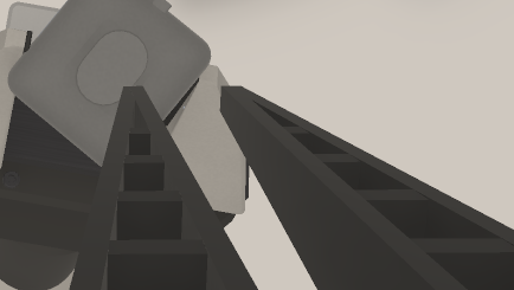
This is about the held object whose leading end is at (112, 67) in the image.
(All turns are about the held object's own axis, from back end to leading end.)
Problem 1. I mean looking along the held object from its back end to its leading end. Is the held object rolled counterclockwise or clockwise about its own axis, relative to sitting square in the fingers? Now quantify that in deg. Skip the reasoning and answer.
Counterclockwise, 29 deg

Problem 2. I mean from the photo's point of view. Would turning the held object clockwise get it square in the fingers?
No

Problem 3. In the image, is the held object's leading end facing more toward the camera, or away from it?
Toward

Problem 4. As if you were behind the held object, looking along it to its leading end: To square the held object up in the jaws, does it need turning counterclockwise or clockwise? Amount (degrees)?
Clockwise, 29 deg
